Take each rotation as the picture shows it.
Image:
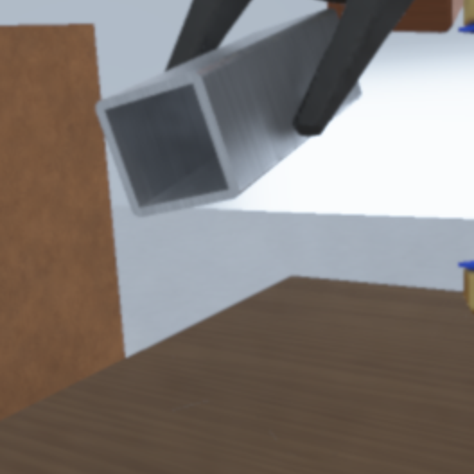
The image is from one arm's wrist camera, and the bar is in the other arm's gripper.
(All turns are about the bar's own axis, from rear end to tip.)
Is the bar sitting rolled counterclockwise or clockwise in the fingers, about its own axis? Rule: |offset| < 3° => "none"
Counterclockwise
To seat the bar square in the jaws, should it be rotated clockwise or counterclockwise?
Clockwise
